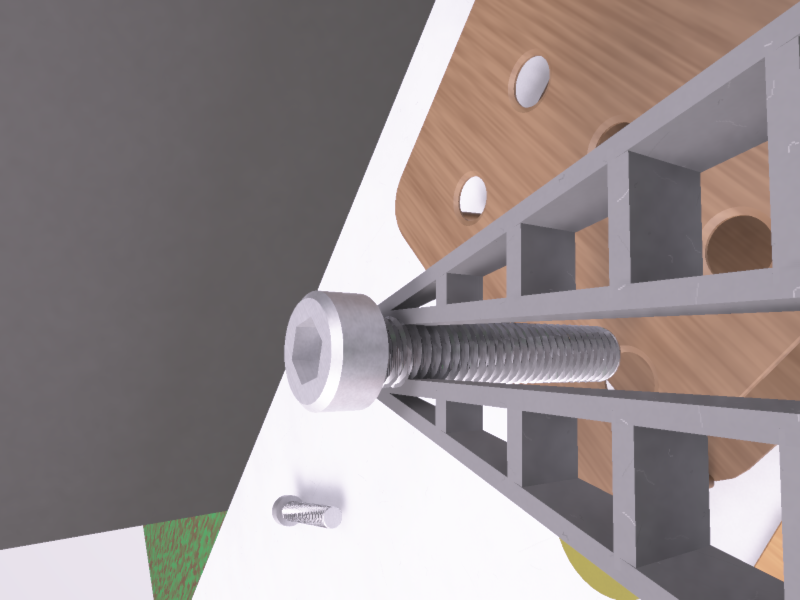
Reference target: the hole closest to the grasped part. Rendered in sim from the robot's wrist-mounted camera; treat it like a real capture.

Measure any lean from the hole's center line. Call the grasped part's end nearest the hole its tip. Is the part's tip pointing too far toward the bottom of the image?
Yes
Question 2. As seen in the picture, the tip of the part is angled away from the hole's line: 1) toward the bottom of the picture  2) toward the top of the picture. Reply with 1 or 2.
1
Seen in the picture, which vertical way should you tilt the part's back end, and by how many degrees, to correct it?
Down, 2.3°
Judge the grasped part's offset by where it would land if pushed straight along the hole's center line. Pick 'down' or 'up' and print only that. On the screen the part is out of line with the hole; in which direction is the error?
up
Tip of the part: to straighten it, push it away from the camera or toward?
Toward
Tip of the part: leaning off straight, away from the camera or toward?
Away
